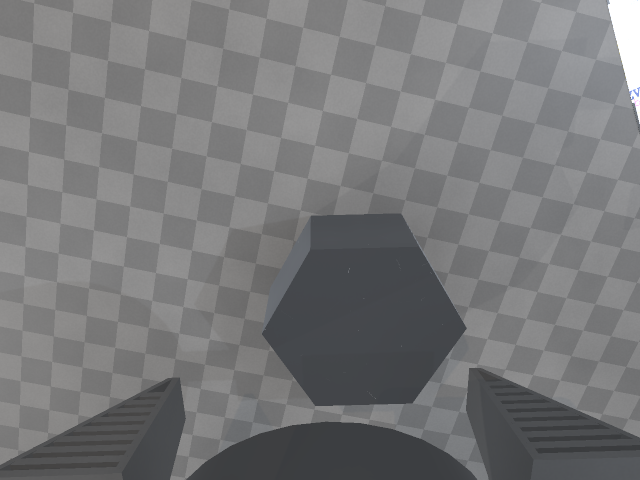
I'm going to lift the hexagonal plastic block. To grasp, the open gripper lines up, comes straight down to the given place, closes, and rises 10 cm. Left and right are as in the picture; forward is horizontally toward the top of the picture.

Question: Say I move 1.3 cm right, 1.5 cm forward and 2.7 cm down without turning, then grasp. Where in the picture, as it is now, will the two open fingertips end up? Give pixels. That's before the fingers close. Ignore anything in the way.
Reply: (231, 318) and (485, 309)

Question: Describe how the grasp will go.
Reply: It's held firmly, and lifts cleanly.

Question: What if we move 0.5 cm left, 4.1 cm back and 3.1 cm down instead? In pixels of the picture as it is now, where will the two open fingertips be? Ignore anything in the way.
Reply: (198, 433) and (425, 426)

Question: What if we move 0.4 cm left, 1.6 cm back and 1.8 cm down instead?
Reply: (186, 403) and (438, 395)

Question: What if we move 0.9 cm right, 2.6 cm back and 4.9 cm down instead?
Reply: (234, 375) and (449, 368)

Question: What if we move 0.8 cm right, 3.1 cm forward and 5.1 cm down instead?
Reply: (225, 255) and (459, 248)
